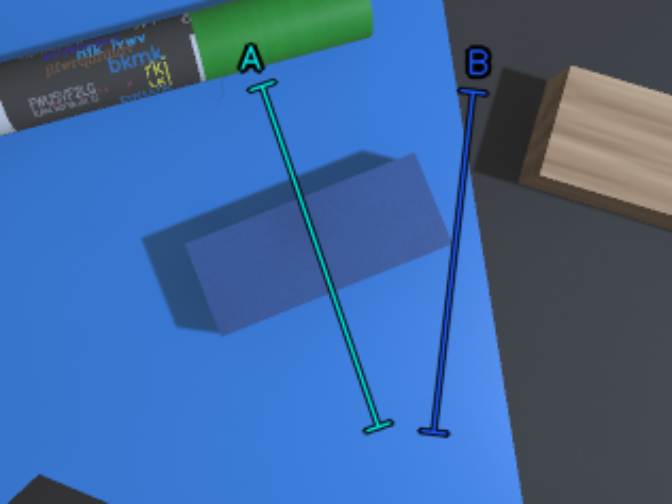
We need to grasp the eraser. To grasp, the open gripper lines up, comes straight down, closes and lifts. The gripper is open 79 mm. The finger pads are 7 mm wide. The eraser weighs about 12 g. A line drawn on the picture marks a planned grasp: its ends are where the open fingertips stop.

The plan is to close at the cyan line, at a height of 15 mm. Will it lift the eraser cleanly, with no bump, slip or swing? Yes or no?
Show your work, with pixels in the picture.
Open fingertips: (262, 86) and (378, 426)
Way in: clear.
Between the pads: nothing. They close 3 mm short of it.
Answer: No
